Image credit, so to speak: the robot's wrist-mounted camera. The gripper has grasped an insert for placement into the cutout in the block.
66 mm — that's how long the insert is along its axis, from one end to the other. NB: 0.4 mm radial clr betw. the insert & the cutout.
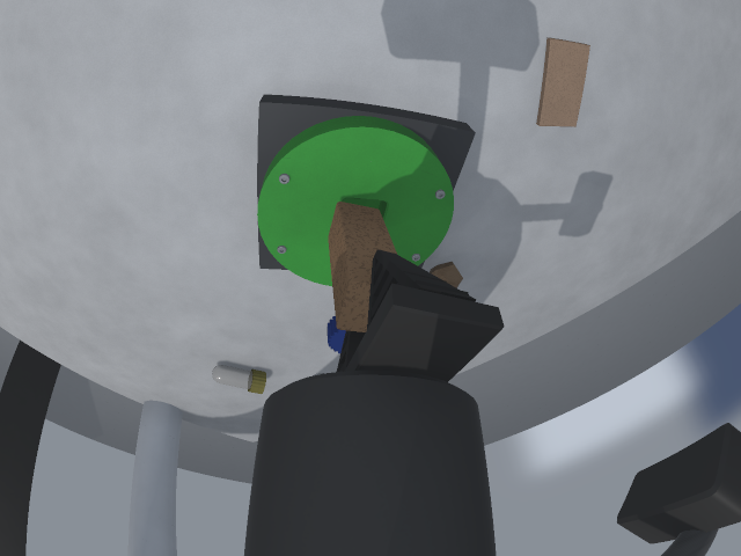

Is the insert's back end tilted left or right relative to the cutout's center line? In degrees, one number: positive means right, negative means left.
3

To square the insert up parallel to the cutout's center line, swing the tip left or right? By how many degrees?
3° right

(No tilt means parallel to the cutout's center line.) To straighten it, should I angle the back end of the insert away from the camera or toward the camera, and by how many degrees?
Away from the camera, 10 degrees

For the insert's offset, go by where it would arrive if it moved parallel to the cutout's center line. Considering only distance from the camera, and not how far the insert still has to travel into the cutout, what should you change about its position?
Move it farther from the camera

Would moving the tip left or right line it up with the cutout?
right

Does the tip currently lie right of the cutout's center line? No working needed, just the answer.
no

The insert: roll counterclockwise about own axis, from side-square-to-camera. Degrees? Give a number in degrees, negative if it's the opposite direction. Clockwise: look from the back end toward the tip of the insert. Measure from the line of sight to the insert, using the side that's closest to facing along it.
-26

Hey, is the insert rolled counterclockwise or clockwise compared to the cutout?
clockwise

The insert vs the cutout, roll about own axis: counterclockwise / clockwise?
clockwise
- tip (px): [353, 224]
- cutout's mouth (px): [362, 218]
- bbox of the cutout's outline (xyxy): [337, 198, 388, 236]
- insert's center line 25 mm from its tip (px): [359, 250]
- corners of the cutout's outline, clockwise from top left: [343, 198], [388, 202], [378, 236], [337, 233]
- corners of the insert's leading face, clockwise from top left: [337, 200], [380, 209], [368, 246], [327, 240]
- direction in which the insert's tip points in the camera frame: [-0.15, -0.59, 0.79]
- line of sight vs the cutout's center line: 37°
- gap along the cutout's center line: 9.0 mm
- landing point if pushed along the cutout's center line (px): [352, 214]
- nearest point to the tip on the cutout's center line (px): [364, 228]
